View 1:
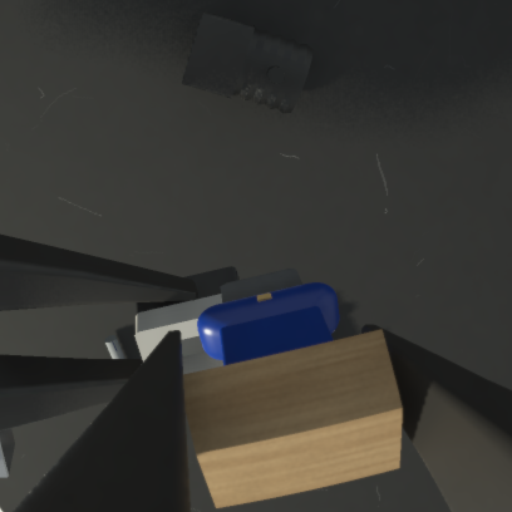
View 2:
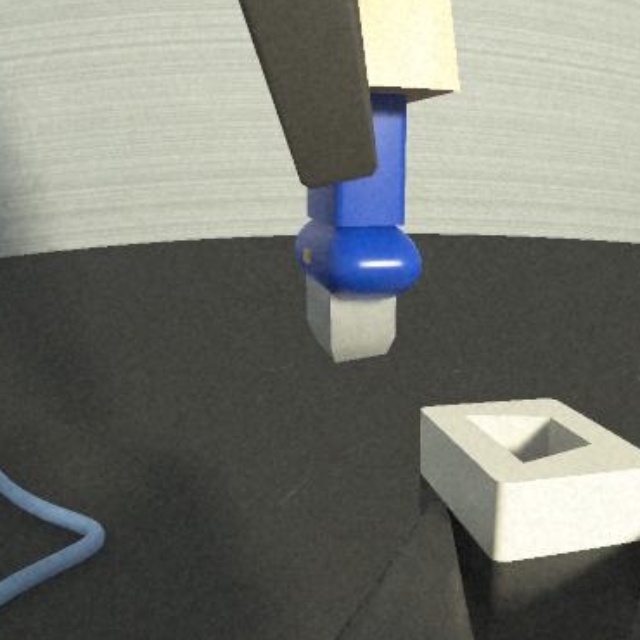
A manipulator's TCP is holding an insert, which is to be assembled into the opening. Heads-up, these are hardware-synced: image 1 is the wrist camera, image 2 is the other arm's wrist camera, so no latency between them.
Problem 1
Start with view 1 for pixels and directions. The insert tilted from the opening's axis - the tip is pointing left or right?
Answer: right
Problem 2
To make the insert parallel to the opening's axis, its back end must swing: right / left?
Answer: right
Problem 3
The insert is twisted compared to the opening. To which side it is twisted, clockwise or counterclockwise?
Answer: Counterclockwise
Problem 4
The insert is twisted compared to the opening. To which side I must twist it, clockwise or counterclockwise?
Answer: Clockwise
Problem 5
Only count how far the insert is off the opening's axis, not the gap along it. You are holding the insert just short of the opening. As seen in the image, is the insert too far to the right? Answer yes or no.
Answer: Yes
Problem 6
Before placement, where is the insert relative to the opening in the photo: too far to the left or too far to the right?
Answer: It's too far to the right.
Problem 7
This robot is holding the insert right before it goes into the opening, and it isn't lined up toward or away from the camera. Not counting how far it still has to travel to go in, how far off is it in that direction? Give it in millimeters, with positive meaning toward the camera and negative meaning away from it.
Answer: +19.1 mm
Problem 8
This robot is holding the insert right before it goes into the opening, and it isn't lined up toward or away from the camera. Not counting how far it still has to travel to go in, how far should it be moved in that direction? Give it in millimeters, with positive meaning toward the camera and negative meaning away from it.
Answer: -19.1 mm
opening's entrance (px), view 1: (200, 353)
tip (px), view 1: (260, 290)
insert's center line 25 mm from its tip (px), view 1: (278, 357)
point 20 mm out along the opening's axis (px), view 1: (208, 404)
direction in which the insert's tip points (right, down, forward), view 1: [0.02, -0.53, 0.85]
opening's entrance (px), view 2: (531, 433)
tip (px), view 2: (351, 347)
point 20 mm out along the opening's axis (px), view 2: (539, 276)
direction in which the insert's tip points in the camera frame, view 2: [-0.02, 0.91, 0.41]
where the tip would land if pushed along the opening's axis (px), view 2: (352, 407)
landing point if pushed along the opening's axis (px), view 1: (253, 272)
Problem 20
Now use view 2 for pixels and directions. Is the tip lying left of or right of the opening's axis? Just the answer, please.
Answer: left
